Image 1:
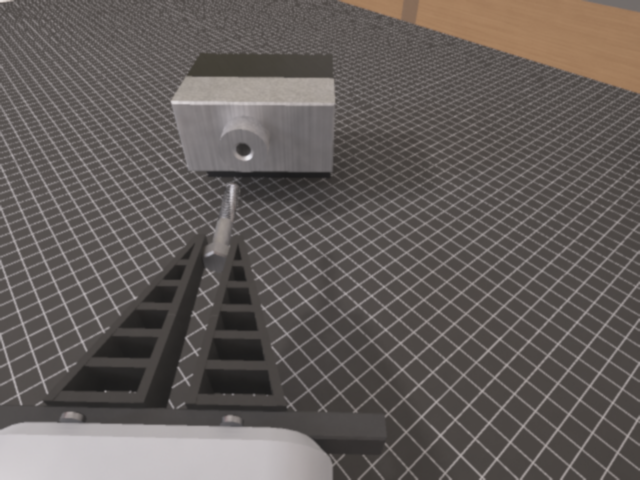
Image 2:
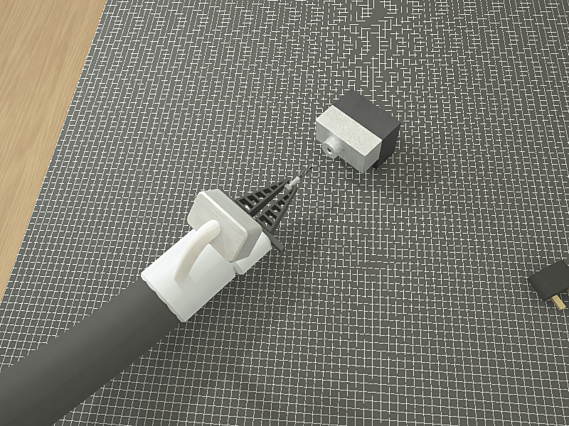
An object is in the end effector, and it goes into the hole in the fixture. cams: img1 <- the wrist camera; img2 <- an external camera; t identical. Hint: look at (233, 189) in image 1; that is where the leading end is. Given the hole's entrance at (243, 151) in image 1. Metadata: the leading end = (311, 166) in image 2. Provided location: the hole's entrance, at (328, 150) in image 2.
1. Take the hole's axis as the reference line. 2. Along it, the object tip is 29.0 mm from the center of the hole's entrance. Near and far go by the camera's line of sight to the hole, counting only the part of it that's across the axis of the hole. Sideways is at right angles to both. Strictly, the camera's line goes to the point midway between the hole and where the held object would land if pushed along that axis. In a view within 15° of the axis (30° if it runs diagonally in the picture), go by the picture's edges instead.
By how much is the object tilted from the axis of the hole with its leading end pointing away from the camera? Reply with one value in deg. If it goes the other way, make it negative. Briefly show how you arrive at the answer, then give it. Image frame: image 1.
Leading end at (233, 189)
30 mm back along its center line: (221, 239)
If it were straight, that would be at (219, 239)
The difference has a component of 0.9 px toward the camera
At about 1.98 px/mm, that's 0.9 / 1.98 = 0.5 mm
Its back end leans asin(0.5 / 30) = 1° that way, so its leading end points away from the camera
=> 1
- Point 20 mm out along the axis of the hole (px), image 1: (236, 176)
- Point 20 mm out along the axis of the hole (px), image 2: (316, 161)
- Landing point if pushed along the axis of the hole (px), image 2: (328, 150)
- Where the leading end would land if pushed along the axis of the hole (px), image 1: (242, 151)
